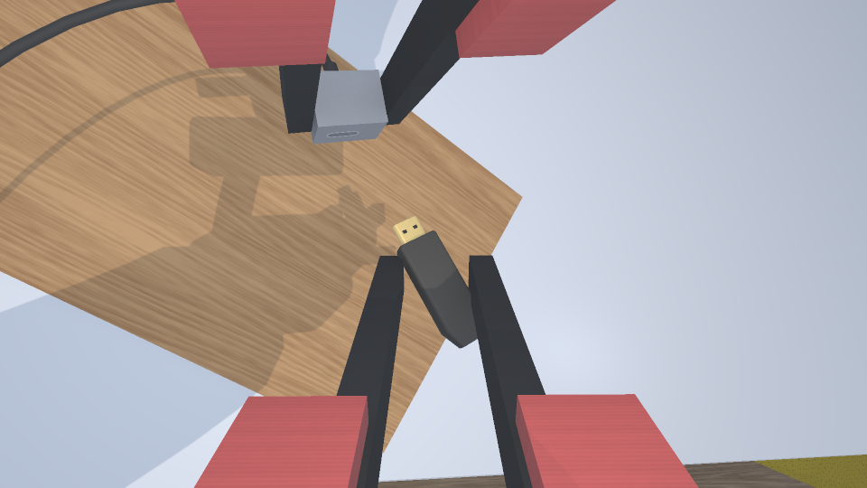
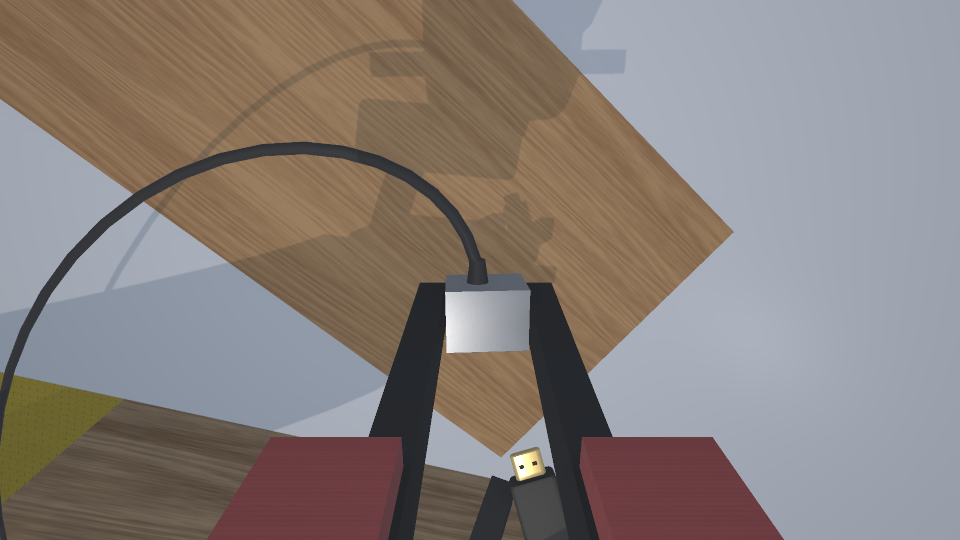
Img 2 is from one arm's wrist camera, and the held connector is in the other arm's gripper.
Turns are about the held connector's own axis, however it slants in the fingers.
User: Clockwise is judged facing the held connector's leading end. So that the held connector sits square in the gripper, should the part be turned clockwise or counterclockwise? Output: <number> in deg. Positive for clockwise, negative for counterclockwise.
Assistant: +16
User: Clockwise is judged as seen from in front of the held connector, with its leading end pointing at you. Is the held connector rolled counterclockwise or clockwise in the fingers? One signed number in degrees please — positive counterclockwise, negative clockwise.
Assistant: +16
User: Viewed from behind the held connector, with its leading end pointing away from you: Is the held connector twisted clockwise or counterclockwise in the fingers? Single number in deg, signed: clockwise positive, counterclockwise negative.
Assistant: +16
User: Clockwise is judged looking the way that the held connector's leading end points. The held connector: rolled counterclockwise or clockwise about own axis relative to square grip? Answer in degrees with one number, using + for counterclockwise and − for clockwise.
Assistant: -16
